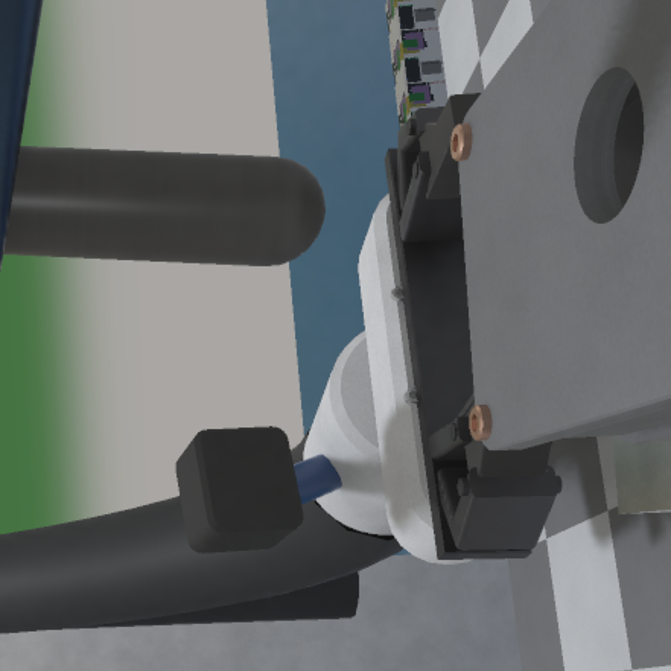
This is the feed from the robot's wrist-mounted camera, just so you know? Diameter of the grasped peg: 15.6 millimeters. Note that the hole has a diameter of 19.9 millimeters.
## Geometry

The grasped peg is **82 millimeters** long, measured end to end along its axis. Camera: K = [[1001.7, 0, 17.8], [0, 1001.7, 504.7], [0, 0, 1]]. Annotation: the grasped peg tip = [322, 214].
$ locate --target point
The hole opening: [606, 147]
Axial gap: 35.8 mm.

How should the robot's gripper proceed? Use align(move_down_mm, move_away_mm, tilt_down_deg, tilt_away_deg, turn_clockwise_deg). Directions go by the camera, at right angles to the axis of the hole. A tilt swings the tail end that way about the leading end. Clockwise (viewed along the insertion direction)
align(-6.0, -7.3, 7, 3, 0)
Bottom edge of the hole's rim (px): [600, 223]
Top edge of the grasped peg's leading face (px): [323, 203]
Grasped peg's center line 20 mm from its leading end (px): [186, 208]
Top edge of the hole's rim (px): [612, 67]
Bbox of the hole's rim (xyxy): [573, 67, 644, 223]
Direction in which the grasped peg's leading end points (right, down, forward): [1.00, 0.05, -0.03]
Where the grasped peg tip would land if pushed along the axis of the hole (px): [579, 194]
